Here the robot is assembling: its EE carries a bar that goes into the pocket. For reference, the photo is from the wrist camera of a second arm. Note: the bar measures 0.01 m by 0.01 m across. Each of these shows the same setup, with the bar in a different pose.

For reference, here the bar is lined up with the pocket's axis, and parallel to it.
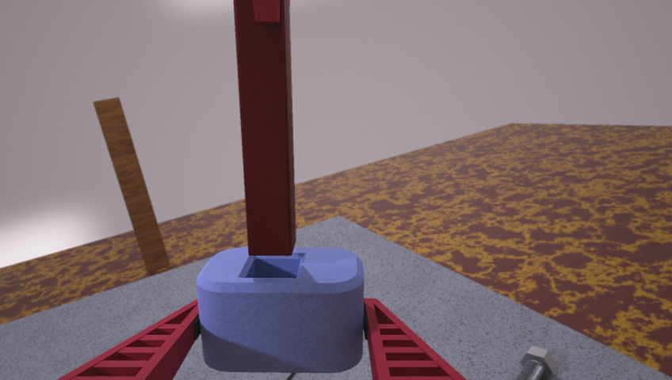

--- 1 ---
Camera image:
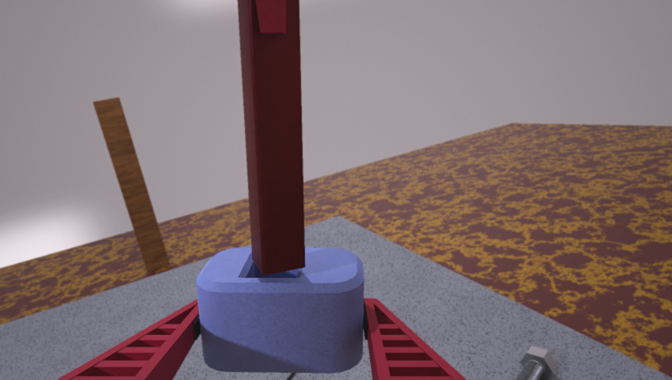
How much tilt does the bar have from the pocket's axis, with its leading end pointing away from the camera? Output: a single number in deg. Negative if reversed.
0

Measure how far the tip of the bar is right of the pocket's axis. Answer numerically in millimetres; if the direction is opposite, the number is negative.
1

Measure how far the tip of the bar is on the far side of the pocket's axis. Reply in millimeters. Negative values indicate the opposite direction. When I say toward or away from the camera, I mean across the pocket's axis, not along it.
-4

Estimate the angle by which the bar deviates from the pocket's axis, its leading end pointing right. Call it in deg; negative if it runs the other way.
0

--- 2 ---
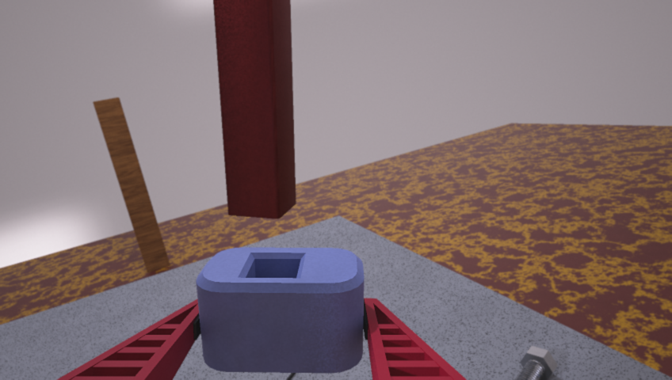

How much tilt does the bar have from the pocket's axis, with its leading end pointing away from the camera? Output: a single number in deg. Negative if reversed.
0

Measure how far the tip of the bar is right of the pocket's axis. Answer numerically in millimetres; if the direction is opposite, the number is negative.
-2

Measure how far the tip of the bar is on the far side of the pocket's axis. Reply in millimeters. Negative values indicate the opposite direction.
-18

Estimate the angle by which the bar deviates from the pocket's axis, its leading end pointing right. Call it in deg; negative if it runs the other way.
0

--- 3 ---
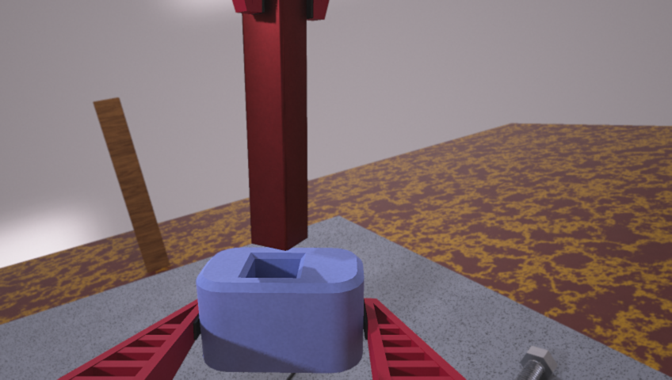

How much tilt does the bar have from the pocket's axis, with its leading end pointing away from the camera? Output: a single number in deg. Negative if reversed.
0

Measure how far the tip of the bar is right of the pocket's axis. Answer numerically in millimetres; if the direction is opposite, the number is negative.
2

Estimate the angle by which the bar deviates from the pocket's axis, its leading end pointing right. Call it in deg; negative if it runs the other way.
-1

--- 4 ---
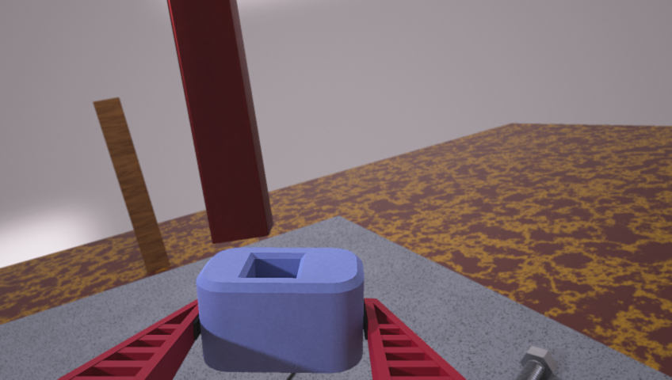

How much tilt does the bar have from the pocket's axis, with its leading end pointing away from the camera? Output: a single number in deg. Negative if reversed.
-8

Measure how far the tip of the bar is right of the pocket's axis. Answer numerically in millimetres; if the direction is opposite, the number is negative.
-6

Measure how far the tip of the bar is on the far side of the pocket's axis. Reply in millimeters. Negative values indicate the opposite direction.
-20

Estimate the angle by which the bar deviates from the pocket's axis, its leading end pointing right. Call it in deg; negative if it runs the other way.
6

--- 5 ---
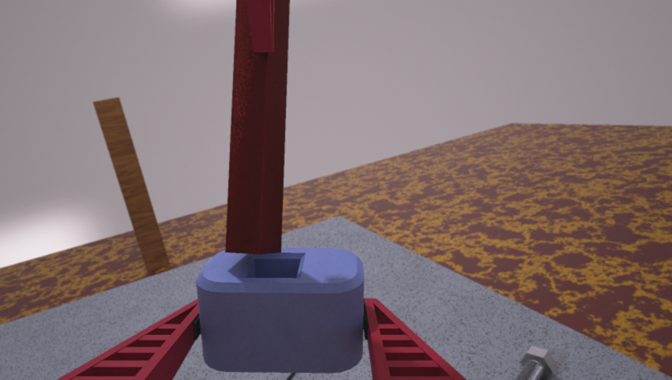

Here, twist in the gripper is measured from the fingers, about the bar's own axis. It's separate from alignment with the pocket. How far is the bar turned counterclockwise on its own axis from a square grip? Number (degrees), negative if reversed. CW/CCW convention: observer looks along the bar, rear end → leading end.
-23

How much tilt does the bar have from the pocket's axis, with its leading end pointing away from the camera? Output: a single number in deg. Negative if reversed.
-19

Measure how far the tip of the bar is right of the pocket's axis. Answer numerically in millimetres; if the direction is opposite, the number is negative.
-5

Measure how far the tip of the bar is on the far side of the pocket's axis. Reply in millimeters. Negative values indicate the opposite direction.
2

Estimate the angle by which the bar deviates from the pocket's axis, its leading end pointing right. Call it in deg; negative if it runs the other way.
-5

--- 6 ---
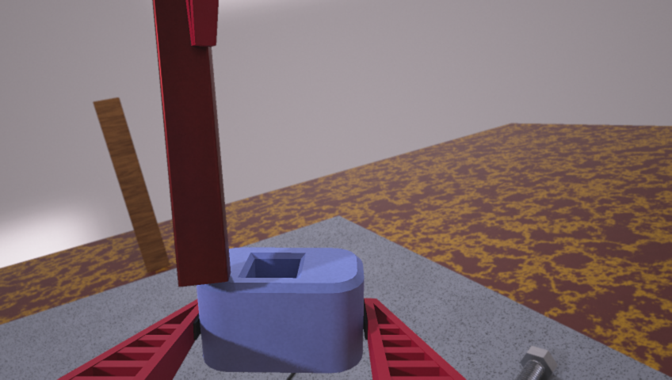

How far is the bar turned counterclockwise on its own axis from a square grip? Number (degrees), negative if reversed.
-18

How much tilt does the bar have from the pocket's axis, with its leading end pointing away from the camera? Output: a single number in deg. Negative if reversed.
-14

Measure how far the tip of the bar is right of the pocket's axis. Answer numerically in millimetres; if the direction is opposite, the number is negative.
-15

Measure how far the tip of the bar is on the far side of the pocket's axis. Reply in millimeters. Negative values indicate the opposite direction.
-8

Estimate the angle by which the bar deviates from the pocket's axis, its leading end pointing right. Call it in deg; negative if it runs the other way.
1

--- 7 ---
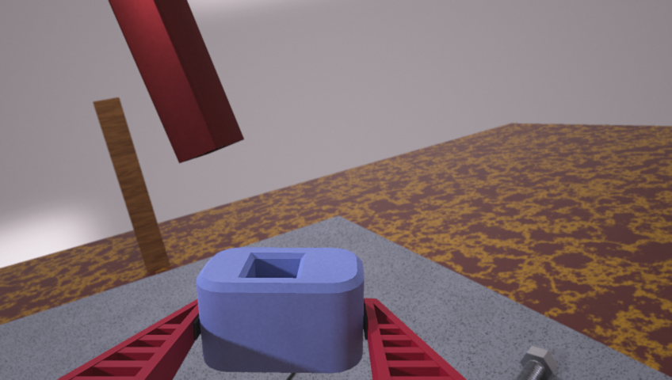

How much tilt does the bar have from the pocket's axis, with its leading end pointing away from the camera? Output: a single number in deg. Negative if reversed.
-11

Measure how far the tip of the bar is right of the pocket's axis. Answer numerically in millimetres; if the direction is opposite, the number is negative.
-12

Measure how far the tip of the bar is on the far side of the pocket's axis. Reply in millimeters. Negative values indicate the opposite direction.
-9

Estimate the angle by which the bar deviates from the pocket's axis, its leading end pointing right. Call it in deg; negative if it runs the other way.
19
